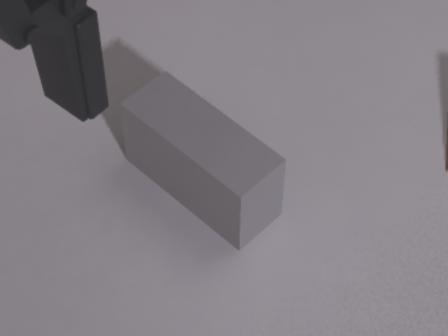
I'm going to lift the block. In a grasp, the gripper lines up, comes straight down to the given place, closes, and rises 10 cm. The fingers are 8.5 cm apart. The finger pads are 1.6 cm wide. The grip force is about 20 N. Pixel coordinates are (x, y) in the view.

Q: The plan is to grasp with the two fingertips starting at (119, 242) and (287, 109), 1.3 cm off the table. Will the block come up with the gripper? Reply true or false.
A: true
